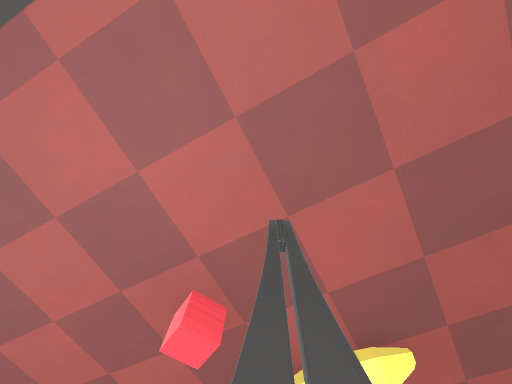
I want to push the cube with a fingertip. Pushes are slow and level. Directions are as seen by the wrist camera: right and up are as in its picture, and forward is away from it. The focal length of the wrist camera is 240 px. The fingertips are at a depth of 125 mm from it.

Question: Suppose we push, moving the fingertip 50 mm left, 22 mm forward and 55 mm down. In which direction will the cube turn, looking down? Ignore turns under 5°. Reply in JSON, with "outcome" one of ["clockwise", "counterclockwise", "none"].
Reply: {"outcome": "counterclockwise"}

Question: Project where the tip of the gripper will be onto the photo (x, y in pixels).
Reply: [193, 308]

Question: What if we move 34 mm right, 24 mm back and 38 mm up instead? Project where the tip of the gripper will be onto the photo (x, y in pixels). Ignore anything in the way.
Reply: [365, 141]

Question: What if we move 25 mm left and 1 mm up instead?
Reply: [230, 222]

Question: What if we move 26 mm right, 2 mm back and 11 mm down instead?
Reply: [331, 246]
